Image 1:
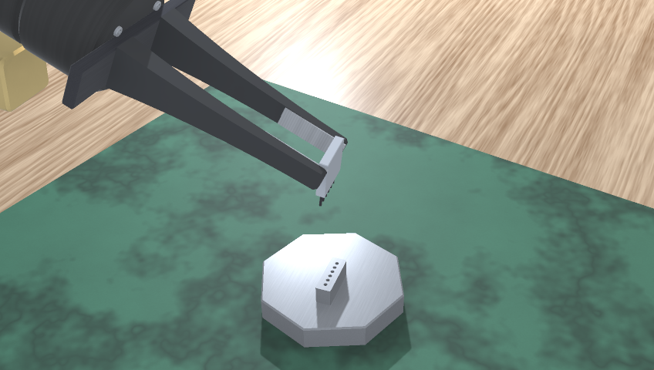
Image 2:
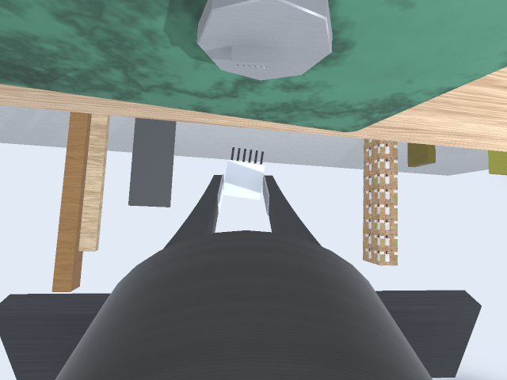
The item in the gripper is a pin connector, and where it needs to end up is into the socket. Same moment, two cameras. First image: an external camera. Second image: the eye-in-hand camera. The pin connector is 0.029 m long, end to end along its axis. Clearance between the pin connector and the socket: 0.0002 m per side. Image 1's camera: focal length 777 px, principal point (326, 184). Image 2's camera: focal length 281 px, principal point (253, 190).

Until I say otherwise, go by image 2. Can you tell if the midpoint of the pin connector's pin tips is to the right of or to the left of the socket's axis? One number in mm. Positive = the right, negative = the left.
0
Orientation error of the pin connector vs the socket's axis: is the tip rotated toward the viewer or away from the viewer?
toward
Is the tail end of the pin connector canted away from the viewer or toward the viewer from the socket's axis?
away
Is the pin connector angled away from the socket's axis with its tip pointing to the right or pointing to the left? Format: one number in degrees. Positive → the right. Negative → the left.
5.5
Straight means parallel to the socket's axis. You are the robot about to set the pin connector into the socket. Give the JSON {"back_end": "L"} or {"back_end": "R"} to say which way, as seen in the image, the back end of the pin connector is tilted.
{"back_end": "L"}
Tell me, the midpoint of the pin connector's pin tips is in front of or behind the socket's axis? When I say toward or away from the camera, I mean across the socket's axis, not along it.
in front
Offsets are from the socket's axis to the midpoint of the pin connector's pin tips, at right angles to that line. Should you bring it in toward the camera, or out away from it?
Out away from it
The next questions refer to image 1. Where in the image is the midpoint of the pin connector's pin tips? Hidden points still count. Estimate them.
(326, 193)
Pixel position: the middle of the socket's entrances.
(331, 273)
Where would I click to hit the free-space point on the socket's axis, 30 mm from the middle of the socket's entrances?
(330, 230)
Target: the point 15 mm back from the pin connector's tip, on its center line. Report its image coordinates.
(329, 171)
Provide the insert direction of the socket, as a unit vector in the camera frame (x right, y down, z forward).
[0.02, 0.81, 0.59]
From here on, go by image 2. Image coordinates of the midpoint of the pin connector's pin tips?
(248, 149)
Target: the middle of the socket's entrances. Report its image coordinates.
(251, 66)
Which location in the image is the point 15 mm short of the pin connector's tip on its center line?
(244, 174)
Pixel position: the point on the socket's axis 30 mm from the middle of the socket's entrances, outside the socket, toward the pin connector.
(249, 113)
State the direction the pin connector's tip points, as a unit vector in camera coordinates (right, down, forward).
[0.14, -0.99, -0.05]
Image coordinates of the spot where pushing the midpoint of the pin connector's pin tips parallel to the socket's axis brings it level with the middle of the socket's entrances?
(252, 64)
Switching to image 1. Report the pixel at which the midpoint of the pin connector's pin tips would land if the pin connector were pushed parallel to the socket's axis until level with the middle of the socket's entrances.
(328, 272)
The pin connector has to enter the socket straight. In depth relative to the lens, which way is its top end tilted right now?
Toward the lens
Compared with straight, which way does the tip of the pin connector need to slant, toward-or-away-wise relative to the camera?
Toward the camera
